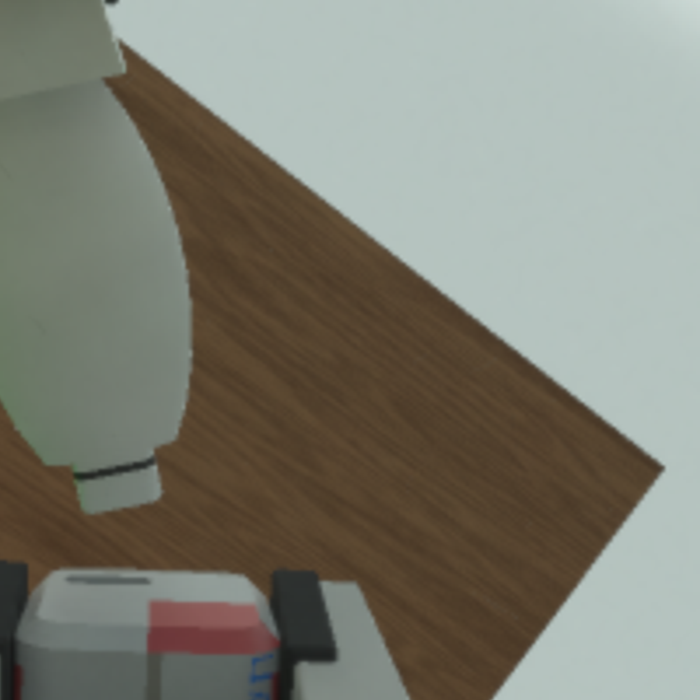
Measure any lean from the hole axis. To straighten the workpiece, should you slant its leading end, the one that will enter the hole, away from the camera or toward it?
toward
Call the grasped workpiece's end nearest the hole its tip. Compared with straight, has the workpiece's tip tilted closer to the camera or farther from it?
Farther from the camera.
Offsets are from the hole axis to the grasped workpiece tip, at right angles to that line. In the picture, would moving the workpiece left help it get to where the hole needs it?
Yes
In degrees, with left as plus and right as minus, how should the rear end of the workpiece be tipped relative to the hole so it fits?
-14°
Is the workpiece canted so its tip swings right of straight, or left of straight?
Right
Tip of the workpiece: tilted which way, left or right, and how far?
14° to the right
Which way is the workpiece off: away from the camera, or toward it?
away
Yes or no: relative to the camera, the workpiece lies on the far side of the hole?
Yes
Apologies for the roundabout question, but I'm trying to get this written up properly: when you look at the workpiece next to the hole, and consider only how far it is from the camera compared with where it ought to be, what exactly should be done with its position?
Move it closer to the camera
